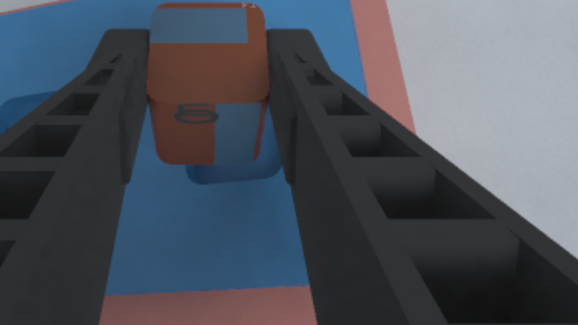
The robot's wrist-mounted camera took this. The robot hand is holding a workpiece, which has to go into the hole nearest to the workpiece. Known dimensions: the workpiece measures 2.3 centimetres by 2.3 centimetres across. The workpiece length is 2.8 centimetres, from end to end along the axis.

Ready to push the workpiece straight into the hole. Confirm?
Not yet. Tilt the workpiece's tail end 19.4° left and 10.7° down in the image, pivoting on its leading end. Shift the workpiece 1.3 mm right. Then guide it straight in.
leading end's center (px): [208, 115]
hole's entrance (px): [231, 128]
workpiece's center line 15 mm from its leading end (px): [208, 81]
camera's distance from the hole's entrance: 14.6 cm
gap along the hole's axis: 13.3 mm
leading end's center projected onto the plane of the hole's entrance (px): [226, 129]
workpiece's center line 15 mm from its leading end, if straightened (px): [183, 95]
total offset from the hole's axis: 1.3 mm
